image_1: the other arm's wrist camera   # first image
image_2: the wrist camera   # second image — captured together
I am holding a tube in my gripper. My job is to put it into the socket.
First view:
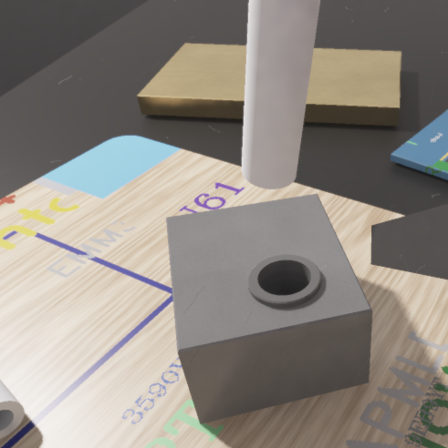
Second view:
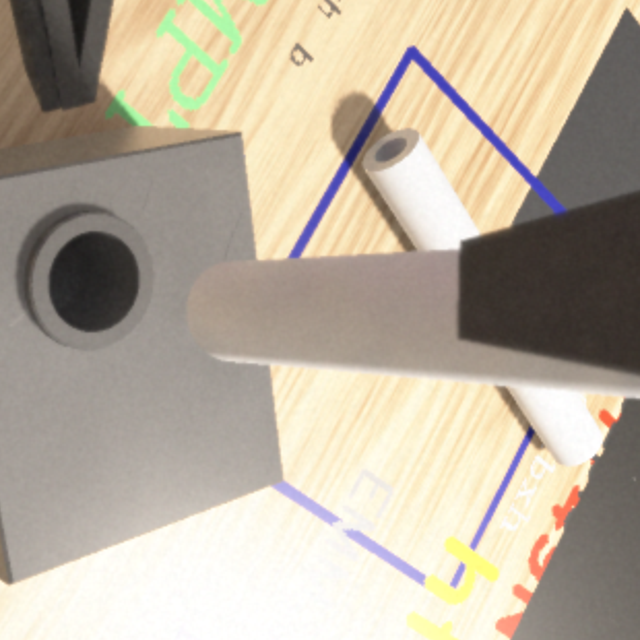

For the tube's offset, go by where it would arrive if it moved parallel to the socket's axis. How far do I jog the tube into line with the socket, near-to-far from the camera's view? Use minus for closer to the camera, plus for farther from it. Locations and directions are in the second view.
-1.3 mm
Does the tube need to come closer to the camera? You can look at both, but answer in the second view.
Yes.
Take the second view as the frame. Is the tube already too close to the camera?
No
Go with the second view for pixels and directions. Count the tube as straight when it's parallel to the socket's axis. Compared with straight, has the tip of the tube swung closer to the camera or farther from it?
farther
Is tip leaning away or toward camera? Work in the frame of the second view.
away
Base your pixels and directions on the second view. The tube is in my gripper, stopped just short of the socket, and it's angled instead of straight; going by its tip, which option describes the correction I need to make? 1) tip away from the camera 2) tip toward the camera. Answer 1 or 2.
2
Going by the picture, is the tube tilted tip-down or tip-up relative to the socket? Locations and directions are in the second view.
tip-down
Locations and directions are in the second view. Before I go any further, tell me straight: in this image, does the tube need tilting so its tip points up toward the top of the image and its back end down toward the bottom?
Yes
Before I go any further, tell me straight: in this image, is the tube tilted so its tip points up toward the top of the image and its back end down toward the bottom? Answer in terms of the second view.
No
